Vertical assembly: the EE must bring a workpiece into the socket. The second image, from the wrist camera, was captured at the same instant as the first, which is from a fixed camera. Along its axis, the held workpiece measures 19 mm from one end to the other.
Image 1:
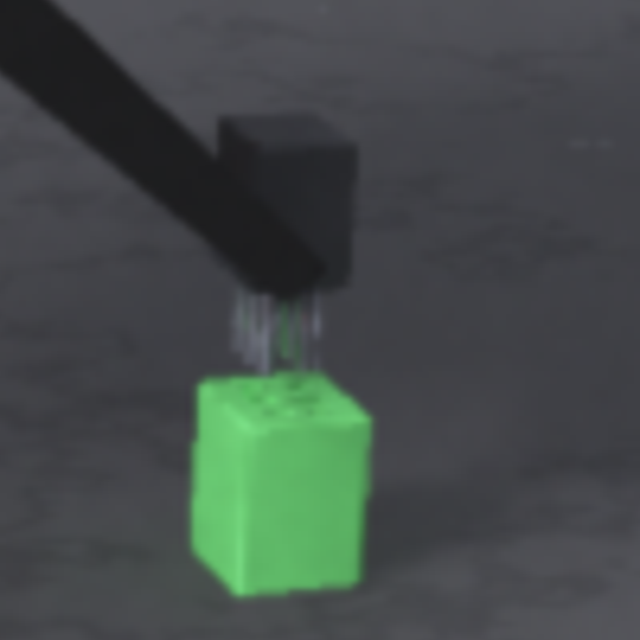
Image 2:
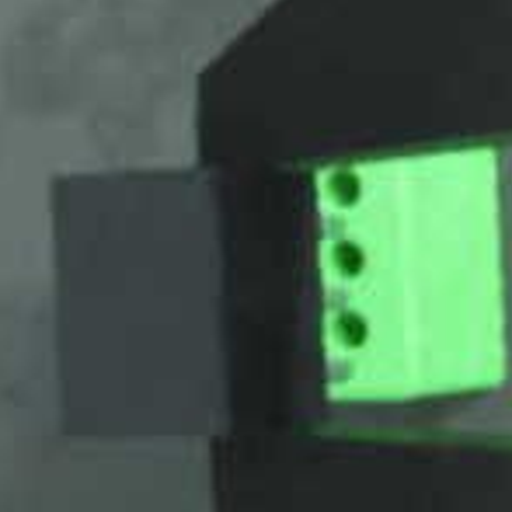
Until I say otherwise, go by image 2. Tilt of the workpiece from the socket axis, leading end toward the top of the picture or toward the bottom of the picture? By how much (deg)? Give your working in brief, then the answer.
Leading end at (303, 298)
10 mm back along its center line: (221, 301)
If it were straight, that would be at (223, 301)
The difference has a component of 0.1 px toward the top of the picture
At about 21.79 px/mm, that's 0.1 / 21.79 = 0.0 mm
Its tail end leans asin(0.0 / 10) = 0° that way
Final answer: 0°
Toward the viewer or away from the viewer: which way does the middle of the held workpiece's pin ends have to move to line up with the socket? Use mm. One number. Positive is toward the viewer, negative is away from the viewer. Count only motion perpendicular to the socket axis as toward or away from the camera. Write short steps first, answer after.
Image 2: leading end at (303, 298), socket at (310, 261)
Image 1: leading end at (272, 360), socket at (285, 398)
Let g be the gap along the axis, d the offset away from image 2's camera, and s the offset downward in image 2
s ≈ 1.8 mm
In image 2 it looks 0.3 mm out along the axis: 0.36 g + 0.93 d - 0.02 s = 0.3
In image 1 it looks 3.1 mm out along the axis: 0.96 g + 0.08 d + 0.27 s = 3.1
Solving: g = 2.8 mm, d = -0.7 mm
Final answer: -0.7
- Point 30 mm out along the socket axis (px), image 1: (307, 37)
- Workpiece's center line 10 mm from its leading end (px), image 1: (281, 240)
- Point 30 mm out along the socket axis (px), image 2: (41, 261)
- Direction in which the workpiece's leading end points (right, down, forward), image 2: [0.54, 0.03, 0.84]
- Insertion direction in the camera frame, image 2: [0.54, 0.03, 0.84]
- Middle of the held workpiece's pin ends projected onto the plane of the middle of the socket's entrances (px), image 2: (323, 298)
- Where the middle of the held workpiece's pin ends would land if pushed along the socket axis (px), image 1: (270, 392)
